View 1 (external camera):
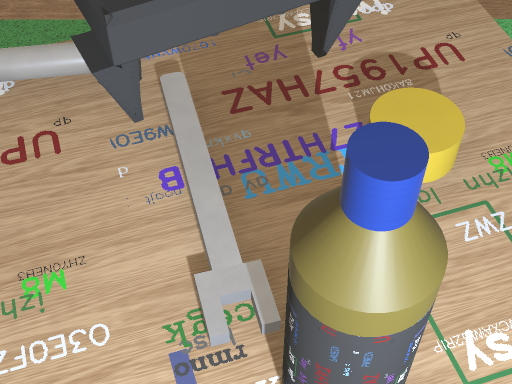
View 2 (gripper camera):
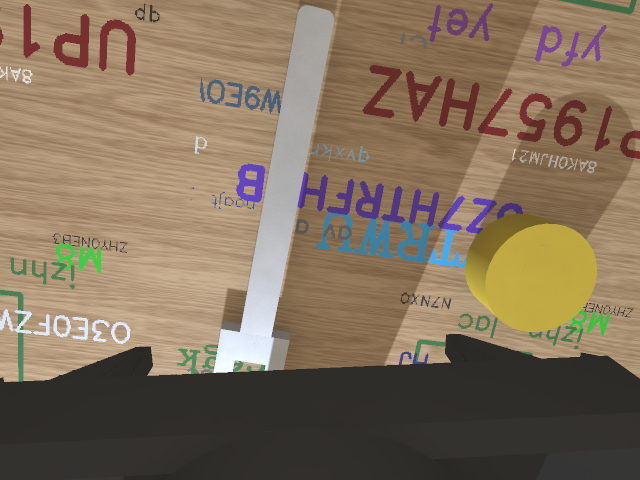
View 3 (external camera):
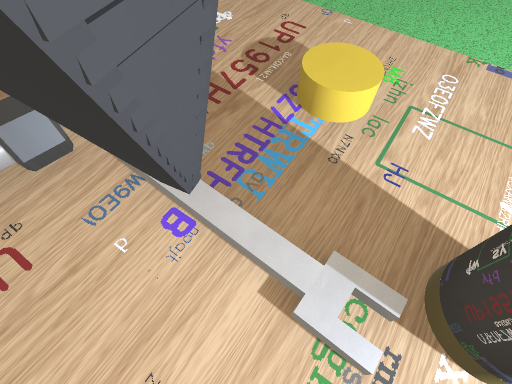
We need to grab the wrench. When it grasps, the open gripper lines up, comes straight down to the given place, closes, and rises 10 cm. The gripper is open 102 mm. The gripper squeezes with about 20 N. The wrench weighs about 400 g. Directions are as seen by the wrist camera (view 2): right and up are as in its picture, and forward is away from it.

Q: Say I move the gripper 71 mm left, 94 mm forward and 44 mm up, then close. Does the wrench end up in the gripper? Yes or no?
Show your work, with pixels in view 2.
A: Open fingertips: (90, 231) and (273, 226)
Their height above the table: 4 mm
Way in: a finger hits the wrench at (274, 222).
Answer: No
